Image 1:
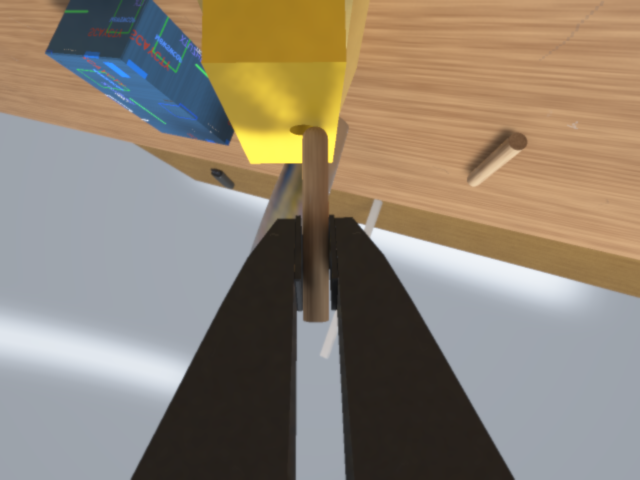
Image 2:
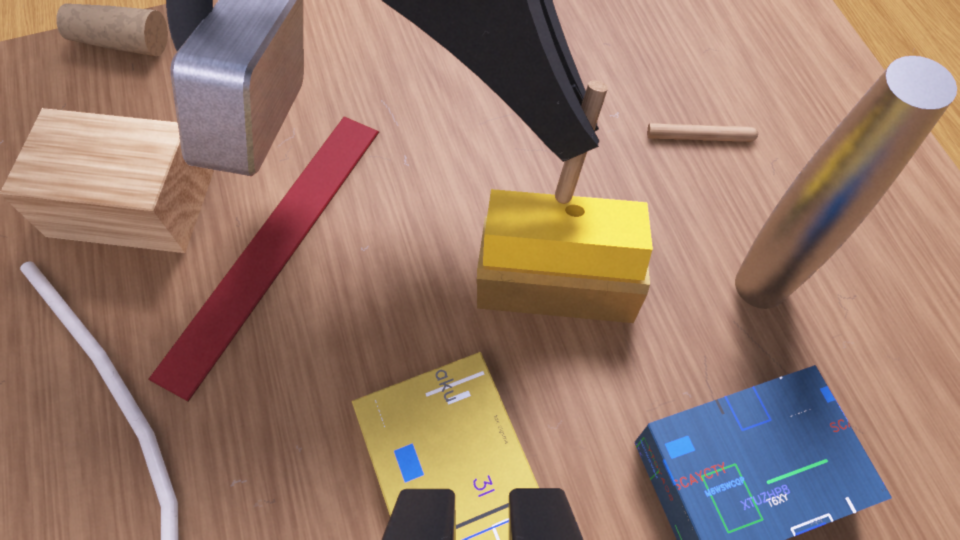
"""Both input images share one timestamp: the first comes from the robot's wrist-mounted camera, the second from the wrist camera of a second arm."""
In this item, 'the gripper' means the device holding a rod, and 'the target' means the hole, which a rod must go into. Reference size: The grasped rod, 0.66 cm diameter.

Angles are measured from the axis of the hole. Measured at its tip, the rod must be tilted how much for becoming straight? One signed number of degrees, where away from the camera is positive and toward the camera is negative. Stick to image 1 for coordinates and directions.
+8°
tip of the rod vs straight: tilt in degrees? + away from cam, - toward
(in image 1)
-8°
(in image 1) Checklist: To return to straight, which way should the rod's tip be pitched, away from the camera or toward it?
The tip should be pitched 8° away from the camera.
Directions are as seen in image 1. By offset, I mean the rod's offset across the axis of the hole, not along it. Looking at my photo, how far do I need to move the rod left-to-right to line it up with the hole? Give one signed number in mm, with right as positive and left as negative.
-3 mm
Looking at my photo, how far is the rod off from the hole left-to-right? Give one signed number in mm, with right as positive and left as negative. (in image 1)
+3 mm
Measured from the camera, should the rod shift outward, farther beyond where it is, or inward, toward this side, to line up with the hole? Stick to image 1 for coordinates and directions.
Outward
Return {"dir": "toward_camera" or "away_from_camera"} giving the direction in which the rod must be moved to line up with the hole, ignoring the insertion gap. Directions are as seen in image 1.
{"dir": "away_from_camera"}
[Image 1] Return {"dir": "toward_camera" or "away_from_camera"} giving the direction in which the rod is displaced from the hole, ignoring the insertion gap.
{"dir": "toward_camera"}
